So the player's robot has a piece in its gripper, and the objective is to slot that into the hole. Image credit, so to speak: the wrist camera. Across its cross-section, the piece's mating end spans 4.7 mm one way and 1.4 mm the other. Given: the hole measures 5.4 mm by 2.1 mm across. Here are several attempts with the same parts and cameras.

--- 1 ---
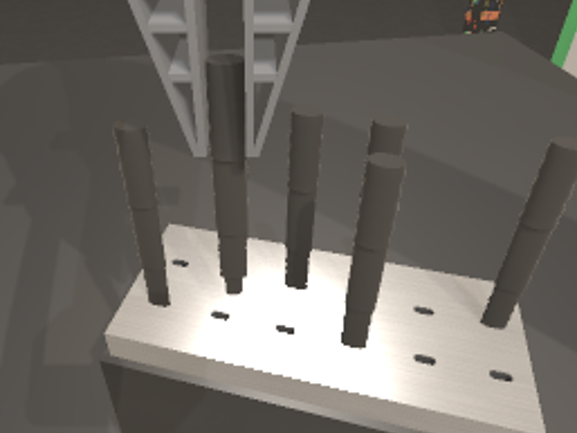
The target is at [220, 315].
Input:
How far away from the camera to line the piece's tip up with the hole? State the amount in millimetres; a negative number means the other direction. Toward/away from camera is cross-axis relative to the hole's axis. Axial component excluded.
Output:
1.7

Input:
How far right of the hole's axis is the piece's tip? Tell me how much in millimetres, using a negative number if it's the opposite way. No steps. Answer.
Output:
4.2

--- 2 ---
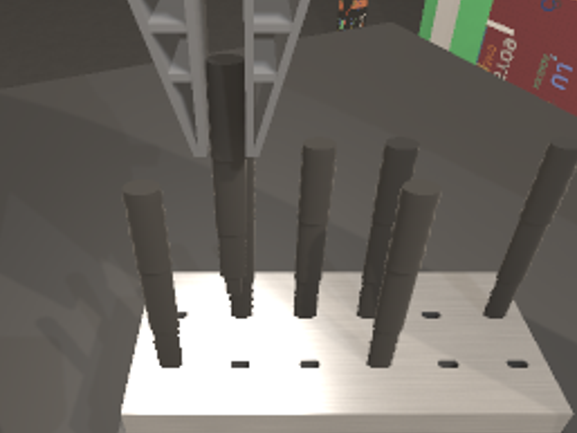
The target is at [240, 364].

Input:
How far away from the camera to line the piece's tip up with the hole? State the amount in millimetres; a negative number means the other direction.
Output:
-11.7

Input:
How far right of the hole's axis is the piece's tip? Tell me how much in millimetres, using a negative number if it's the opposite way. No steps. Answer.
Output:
-1.0

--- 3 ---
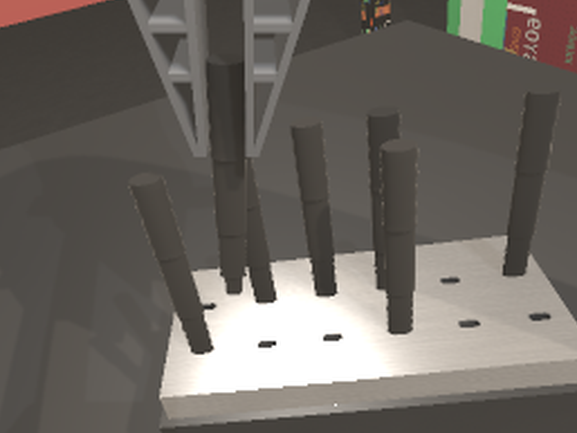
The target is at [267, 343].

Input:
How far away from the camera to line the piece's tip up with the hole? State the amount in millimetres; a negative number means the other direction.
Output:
-4.0

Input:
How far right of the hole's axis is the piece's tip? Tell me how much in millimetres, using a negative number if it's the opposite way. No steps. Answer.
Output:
-5.7
